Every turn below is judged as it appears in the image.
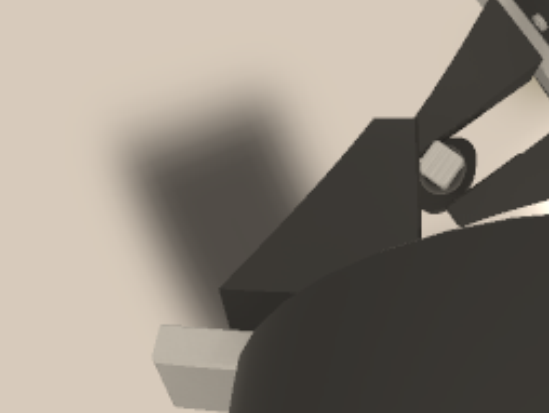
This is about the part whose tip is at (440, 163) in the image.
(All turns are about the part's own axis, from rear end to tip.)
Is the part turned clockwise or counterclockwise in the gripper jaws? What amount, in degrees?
19° counterclockwise

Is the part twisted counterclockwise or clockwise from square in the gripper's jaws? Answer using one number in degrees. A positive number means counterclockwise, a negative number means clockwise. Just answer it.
+19
